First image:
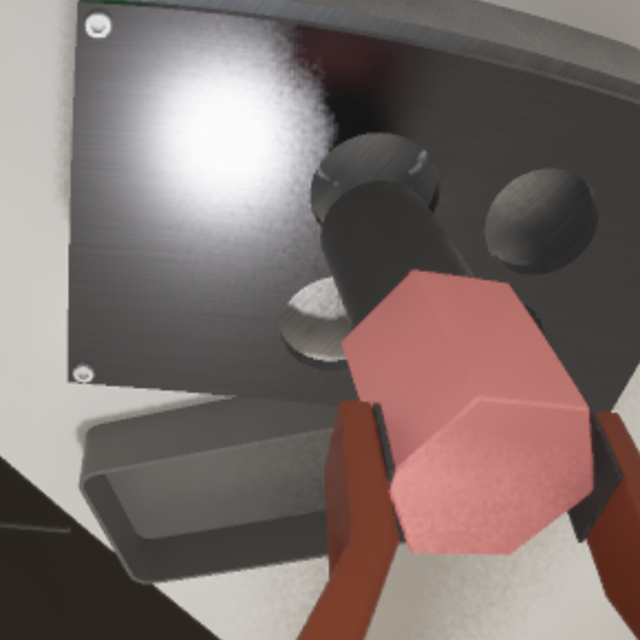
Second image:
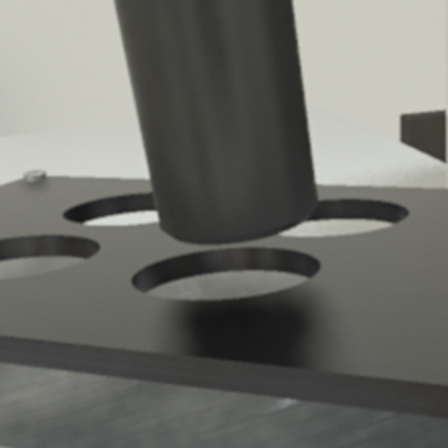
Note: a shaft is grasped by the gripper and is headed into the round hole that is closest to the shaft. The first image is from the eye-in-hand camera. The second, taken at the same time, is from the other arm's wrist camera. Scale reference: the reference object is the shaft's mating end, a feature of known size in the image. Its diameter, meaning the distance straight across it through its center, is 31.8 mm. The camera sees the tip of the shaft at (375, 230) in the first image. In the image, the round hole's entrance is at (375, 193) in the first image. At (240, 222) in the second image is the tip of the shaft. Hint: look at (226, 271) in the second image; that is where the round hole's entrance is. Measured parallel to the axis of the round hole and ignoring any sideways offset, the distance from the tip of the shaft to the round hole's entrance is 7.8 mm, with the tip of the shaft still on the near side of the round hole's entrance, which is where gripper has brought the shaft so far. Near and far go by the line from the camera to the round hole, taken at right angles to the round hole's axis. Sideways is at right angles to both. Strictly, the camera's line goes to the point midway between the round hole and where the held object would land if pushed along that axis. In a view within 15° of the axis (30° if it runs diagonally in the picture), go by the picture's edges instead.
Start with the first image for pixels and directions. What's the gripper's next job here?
Tilt the shaft's tail end 4.1° to the left and 2.9° away from the viewer, pivoting on its tip. Shift the shaft 3.8 mm to the right and 6.7 mm toward the viewer. Then push it straight in.
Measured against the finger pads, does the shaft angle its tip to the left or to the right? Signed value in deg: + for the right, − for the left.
-2.3
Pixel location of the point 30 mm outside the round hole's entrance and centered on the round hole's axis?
(397, 249)
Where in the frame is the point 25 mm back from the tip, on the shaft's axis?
(398, 274)
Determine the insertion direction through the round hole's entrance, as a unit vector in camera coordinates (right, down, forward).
[0.01, -0.73, 0.68]
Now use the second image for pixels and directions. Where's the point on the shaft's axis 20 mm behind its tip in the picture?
(223, 117)
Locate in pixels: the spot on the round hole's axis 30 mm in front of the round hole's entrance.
(210, 109)
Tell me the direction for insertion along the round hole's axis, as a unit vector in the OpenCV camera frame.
[0.06, 0.89, 0.45]
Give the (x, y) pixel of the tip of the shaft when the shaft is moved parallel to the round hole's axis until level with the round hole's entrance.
(244, 261)
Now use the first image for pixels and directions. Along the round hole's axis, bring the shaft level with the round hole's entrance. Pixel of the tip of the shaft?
(370, 216)
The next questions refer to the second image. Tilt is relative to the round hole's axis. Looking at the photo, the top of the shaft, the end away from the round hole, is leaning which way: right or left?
left
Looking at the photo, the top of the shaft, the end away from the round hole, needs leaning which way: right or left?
right
